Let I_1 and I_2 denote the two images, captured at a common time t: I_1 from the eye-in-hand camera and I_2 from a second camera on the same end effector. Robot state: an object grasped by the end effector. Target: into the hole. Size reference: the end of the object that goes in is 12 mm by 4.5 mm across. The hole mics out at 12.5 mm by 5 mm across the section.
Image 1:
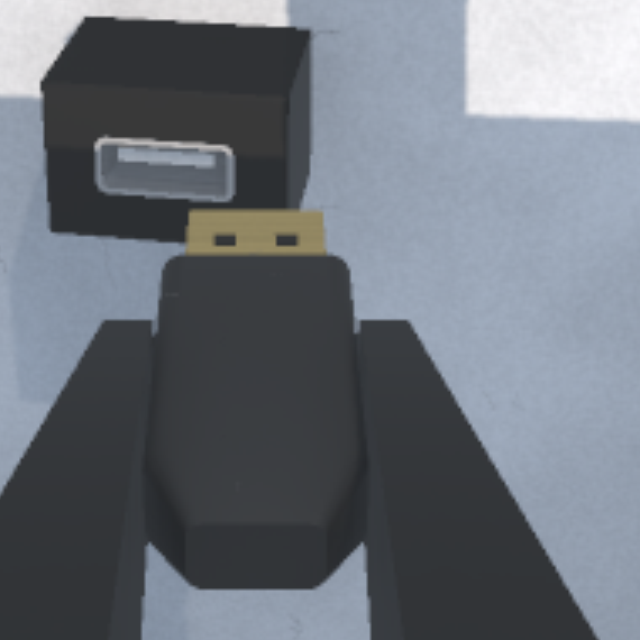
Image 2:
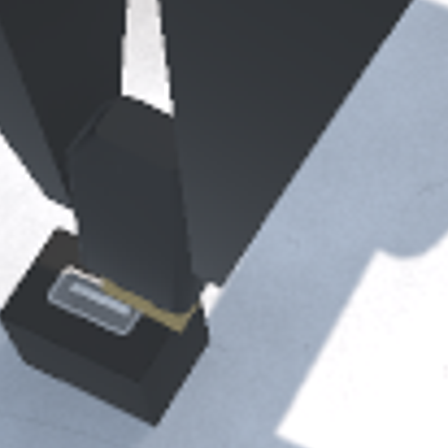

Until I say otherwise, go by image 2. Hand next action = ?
Swing the object's rear end 6° to the left and 7° away from the viewer, pivoting on its leading end. Move the object 6.9 mm to the left and 8.0 mm away from the viewer. Then slide it straight in.
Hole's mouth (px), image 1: x=164, y=169
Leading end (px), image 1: x=255, y=231
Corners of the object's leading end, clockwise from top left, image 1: x=188, y=208, x=323, y=208, x=322, y=252, x=189, y=252
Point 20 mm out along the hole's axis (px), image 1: x=116, y=272
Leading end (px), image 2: x=149, y=298
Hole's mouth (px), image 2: x=96, y=300
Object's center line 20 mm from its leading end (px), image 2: x=148, y=235
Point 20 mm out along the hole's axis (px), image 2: x=68, y=233
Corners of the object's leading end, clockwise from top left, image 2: x=119, y=264, x=197, y=306, x=180, y=333, x=101, y=291
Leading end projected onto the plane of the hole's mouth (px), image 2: x=159, y=331
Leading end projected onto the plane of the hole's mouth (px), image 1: x=273, y=178
